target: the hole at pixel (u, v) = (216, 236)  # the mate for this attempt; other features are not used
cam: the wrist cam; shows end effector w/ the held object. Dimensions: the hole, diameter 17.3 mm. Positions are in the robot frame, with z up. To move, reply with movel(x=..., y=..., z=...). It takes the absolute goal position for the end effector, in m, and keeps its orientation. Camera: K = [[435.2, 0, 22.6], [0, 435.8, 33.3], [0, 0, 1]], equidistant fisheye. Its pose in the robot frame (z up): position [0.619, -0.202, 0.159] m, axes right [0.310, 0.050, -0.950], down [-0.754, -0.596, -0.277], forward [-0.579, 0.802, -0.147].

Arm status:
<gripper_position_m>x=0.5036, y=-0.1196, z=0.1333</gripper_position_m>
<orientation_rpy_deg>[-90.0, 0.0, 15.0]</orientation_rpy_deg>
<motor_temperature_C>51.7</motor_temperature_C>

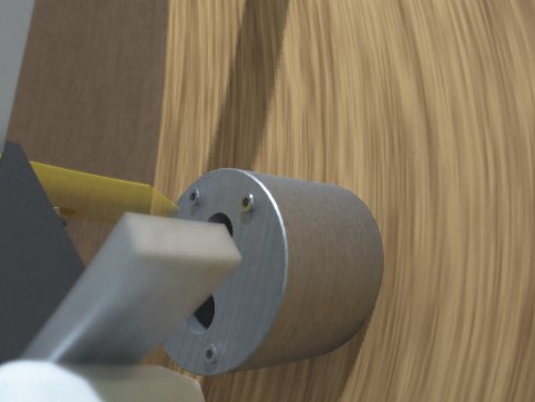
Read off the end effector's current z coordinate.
0.1333 m
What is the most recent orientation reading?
[-90.0, 0.0, 15.0]
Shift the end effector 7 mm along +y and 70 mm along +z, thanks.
movel(x=0.5036, y=-0.1126, z=0.2033)
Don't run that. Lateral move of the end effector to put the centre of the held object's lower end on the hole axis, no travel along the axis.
movel(x=0.5122, y=-0.1341, z=0.1333)
